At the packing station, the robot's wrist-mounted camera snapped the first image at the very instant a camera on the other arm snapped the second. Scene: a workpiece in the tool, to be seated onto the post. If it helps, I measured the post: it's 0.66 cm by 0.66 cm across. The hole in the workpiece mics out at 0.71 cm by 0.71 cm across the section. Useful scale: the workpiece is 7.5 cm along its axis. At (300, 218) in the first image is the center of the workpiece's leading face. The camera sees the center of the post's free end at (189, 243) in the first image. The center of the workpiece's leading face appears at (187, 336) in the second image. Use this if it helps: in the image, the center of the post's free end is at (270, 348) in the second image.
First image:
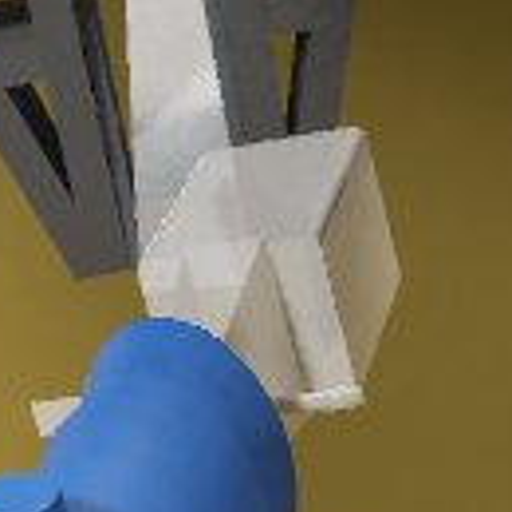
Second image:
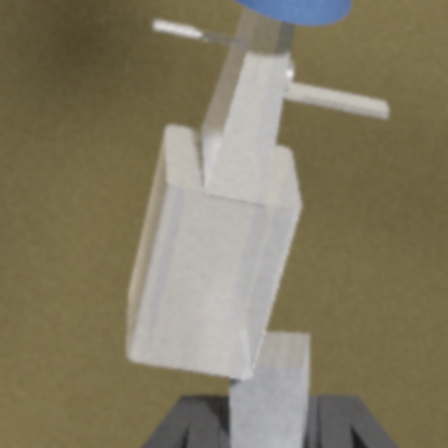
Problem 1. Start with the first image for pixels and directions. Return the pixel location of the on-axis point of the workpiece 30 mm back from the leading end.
(204, 430)
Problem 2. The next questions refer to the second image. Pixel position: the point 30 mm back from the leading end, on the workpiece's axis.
(267, 27)
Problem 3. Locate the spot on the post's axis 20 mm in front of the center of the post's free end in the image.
(271, 142)
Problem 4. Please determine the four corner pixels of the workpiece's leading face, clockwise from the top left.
(128, 293), (244, 312), (251, 382), (125, 362)
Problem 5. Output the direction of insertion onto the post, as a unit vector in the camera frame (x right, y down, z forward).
[0.00, 0.88, 0.47]
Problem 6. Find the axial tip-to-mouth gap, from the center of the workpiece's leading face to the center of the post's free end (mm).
1.9 mm
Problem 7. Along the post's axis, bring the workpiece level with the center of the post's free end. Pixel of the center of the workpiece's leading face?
(188, 354)
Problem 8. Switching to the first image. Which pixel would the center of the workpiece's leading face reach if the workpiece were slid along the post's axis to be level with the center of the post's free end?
(298, 205)
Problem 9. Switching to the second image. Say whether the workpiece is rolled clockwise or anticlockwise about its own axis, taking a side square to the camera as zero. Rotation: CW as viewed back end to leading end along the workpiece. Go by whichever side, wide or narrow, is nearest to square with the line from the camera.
anticlockwise
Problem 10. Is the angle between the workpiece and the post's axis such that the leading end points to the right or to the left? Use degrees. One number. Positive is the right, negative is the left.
-13.5
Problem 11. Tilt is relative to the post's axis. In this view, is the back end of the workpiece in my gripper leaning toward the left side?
No
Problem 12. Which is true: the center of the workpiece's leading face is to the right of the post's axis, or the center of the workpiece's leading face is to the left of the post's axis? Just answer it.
left
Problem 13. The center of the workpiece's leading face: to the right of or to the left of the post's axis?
left
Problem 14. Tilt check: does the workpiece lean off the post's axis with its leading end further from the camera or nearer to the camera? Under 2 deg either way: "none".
further
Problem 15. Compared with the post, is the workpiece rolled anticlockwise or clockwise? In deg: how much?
anticlockwise, 11.4 deg
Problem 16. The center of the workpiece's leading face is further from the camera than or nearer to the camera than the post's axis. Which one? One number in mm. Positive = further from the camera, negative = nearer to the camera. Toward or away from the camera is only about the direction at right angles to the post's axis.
-1.0
